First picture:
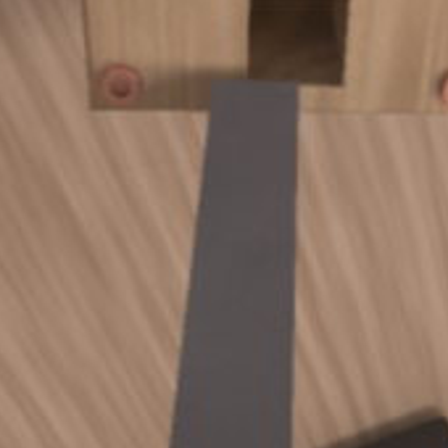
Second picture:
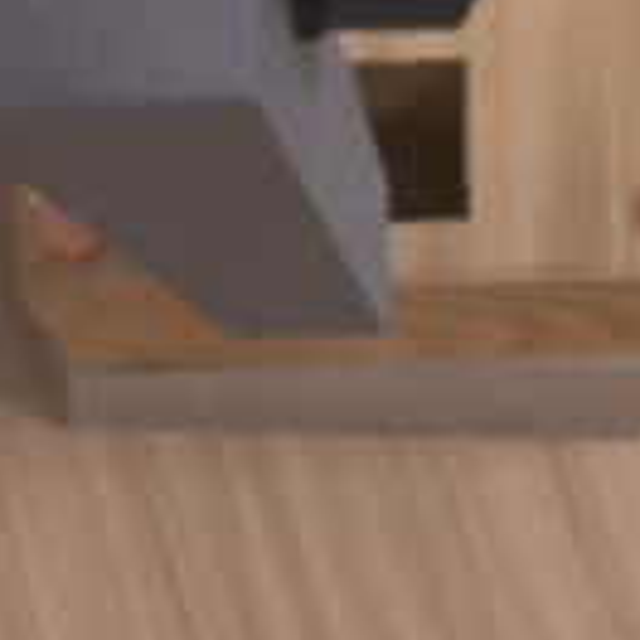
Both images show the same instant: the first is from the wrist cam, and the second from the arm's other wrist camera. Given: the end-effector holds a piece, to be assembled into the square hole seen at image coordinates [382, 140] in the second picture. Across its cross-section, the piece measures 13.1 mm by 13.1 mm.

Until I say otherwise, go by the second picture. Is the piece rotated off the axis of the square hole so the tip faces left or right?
Right

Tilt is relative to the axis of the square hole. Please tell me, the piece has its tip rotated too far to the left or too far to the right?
Too far to the right.

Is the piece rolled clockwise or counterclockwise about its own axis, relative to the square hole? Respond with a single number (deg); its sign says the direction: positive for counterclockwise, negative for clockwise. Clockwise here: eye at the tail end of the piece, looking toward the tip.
0

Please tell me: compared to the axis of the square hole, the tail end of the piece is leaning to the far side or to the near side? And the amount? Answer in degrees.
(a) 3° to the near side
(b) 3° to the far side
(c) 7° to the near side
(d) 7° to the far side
c

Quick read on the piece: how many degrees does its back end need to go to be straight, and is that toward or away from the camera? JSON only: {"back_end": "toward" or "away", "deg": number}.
{"back_end": "away", "deg": 7}

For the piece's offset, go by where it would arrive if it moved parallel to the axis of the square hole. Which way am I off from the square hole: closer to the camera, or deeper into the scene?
Closer to the camera.

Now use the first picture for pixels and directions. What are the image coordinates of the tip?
[255, 115]

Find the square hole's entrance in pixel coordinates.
[297, 40]

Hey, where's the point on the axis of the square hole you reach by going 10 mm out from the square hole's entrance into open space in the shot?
[299, 70]

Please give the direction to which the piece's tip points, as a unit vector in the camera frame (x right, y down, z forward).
[0.06, -0.71, 0.70]

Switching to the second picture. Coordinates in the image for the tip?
[311, 261]

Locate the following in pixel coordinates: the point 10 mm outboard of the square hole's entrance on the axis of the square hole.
[379, 101]

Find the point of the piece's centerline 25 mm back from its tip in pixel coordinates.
[278, 214]

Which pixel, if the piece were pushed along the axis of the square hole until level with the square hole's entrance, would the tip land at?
[313, 268]

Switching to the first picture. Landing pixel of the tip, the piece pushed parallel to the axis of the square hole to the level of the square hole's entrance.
[255, 108]

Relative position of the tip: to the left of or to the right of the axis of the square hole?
Left

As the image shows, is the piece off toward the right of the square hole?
No
